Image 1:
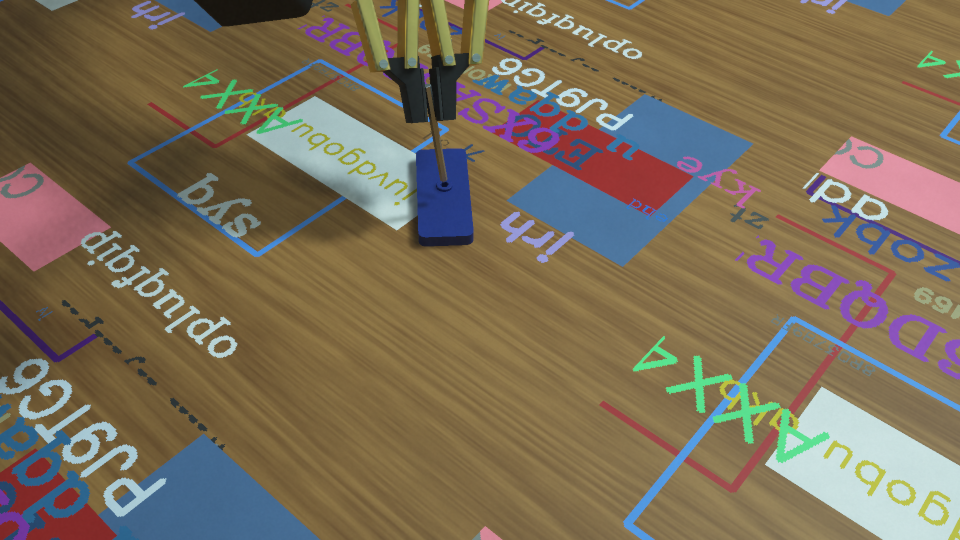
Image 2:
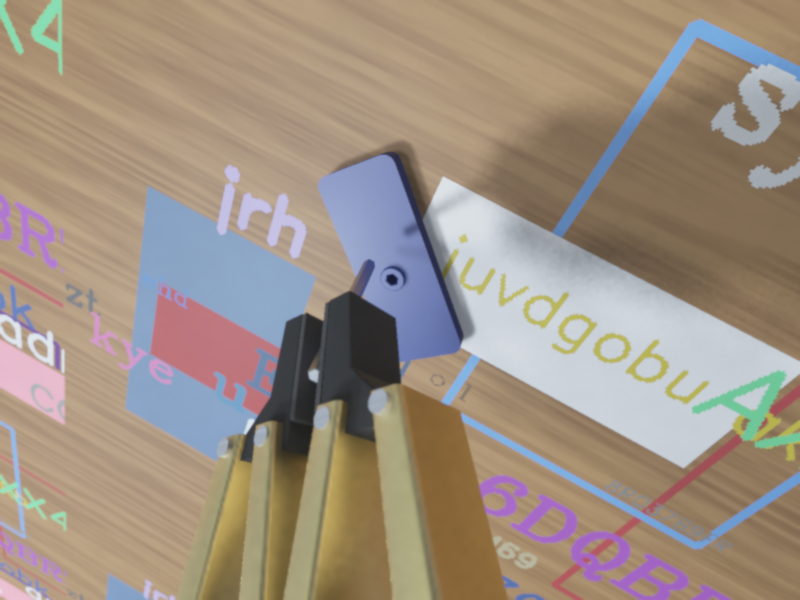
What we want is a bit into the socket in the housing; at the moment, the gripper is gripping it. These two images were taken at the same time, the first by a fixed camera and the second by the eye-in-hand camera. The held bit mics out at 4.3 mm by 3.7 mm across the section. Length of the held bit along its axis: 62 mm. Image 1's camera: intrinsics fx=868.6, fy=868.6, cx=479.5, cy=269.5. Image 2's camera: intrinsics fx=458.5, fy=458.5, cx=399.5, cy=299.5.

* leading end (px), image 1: [443, 180]
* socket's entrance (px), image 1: [444, 184]
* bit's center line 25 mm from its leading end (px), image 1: [437, 143]
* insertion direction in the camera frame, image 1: [-0.02, 0.70, 0.71]
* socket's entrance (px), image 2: [391, 279]
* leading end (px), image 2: [369, 264]
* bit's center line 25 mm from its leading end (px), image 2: [352, 299]
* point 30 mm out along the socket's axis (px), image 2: [363, 317]
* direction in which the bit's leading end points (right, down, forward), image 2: [0.14, -0.49, 0.86]
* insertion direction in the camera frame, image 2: [0.29, -0.44, 0.85]
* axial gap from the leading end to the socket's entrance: 12.9 mm
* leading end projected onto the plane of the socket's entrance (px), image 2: [381, 251]
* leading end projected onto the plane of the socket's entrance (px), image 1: [444, 197]
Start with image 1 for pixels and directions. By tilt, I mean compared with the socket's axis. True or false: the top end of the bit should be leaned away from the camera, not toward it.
False
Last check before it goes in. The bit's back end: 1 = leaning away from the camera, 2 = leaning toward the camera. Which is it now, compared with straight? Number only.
1
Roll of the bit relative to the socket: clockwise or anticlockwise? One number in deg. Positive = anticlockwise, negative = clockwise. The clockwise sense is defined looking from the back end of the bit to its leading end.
12
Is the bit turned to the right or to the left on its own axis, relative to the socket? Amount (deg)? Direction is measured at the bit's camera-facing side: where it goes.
12° right
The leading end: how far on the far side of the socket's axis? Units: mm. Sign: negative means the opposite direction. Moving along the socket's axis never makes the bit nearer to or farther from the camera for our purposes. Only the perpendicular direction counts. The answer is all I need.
-11.8
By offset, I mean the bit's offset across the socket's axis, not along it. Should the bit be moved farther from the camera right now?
Yes
